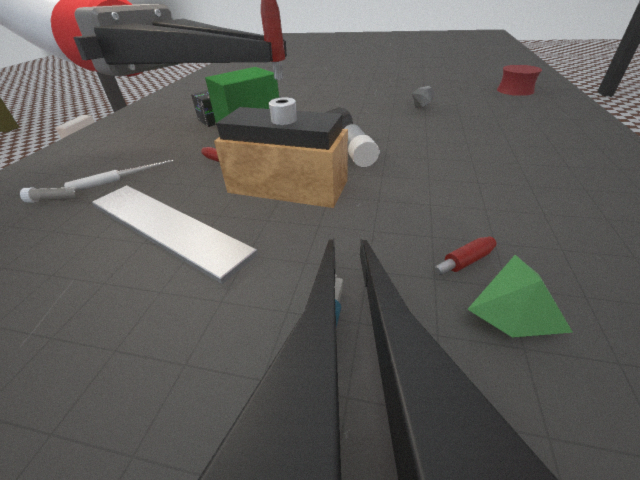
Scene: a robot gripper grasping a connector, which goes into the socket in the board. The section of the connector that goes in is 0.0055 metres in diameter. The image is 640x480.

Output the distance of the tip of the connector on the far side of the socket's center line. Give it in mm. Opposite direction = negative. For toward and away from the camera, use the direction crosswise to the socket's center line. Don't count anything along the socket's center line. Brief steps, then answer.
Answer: Lower end at (279, 79), socket at (282, 101)
Gap along the axis ≈ 13.8 mm
Pushed straight in, it lands at (281, 102)
Its miss has a component of 0.5 px to the near side
Scale that way ≈ 0.48 px/mm
Offset = 0.5 / 0.48 = 1.0 mm
=> -1.0
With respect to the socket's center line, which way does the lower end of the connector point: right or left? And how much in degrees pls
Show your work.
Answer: Lower end at (279, 79)
30 mm back along its center line: (271, 21)
If it were straight, that would be at (272, 21)
The difference has a component of 1.1 px left
At about 1.79 px/mm, that's 1.1 / 1.79 = 0.6 mm
Its back end leans asin(0.6 / 30) = 1° that way, so its lower end points right
=> Right, 1°
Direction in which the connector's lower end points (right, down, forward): [0.06, 0.74, 0.67]
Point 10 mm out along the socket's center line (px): (280, 85)
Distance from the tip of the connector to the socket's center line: 1.2 mm
